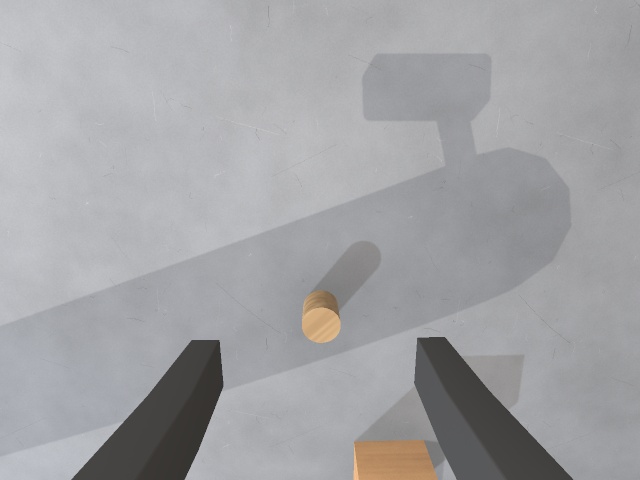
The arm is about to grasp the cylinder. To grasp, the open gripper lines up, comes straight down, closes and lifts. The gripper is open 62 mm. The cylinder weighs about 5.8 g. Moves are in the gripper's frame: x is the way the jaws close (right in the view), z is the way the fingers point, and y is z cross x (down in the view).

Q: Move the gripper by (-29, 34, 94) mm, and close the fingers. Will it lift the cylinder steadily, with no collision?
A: No
